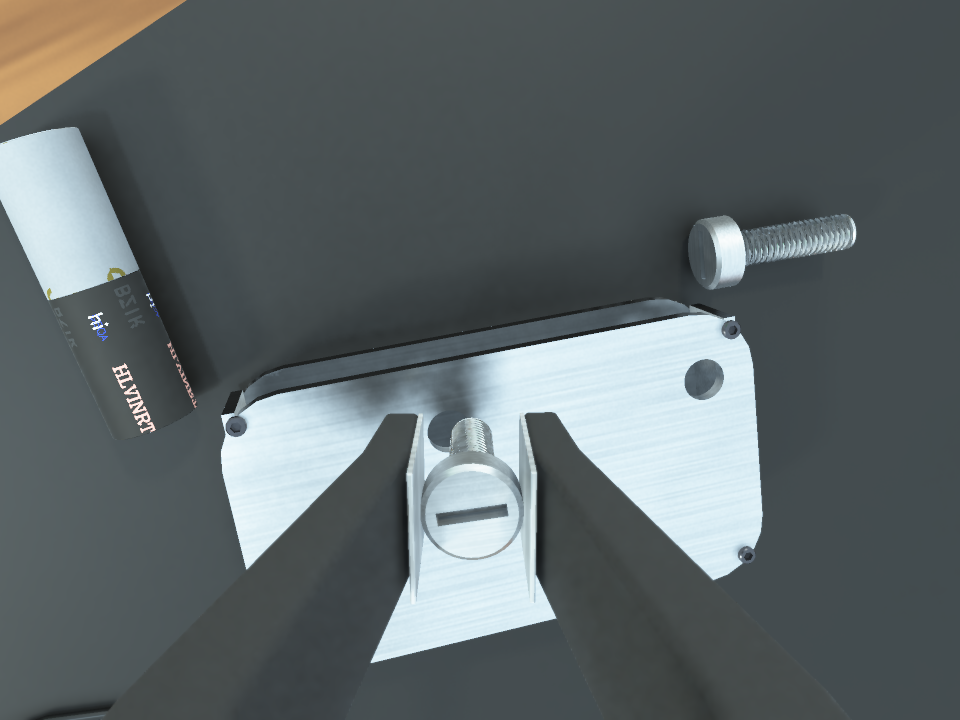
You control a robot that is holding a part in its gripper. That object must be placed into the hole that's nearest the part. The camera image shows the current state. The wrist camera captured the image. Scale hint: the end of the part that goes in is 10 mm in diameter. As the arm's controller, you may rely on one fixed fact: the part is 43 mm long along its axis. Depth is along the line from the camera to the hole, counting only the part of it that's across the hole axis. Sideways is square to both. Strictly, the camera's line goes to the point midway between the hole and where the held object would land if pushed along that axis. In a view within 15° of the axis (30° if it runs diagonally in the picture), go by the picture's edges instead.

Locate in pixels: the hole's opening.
[449, 431]

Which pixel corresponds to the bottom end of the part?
[471, 437]

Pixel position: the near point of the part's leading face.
[462, 419]

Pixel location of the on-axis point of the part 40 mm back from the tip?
[472, 509]

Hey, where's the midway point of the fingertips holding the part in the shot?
[471, 468]

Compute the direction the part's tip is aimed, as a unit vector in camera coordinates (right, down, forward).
[-0.01, -0.24, 0.97]

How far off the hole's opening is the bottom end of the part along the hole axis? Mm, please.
8 mm

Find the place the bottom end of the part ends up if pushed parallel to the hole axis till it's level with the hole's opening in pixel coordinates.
[465, 426]

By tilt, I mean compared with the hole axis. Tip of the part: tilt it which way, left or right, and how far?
9° to the left

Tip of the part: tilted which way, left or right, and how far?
9° to the right
